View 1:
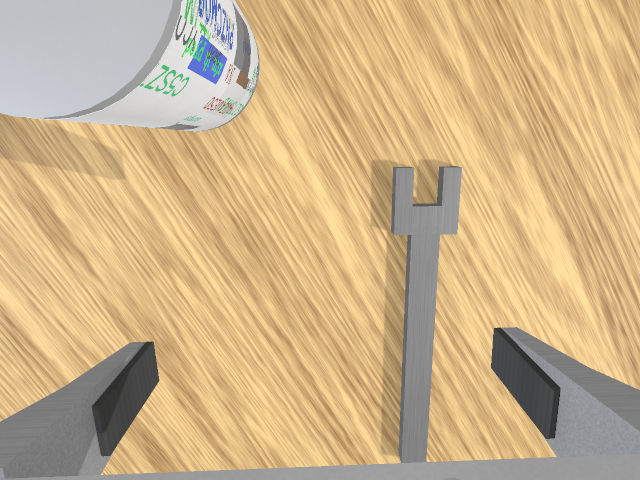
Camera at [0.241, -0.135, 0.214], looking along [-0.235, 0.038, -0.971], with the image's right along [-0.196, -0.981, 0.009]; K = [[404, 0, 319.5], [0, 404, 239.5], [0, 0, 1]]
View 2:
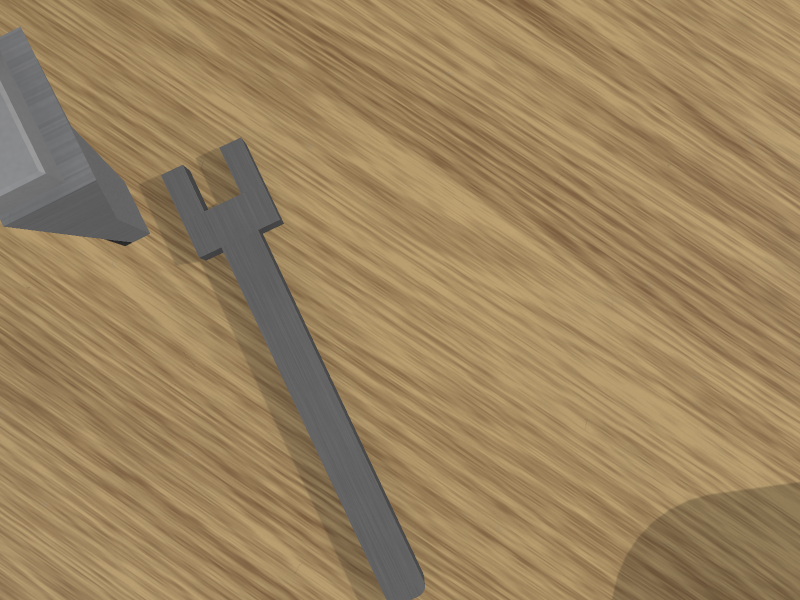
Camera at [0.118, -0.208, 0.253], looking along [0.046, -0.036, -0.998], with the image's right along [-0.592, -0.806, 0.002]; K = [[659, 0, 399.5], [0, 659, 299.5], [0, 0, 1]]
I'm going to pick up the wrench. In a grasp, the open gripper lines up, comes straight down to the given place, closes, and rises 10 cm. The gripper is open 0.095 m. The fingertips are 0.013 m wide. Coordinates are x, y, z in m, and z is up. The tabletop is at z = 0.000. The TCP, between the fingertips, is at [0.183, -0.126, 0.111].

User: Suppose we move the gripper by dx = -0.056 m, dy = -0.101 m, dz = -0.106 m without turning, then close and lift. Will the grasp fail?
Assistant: Yes.

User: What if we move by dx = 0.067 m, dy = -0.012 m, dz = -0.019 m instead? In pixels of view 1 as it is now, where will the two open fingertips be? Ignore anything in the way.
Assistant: [156, 114] and [483, 101]

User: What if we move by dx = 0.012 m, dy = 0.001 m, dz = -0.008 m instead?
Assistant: [152, 313] and [473, 301]

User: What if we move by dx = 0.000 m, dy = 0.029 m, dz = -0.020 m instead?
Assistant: [97, 344] and [381, 333]
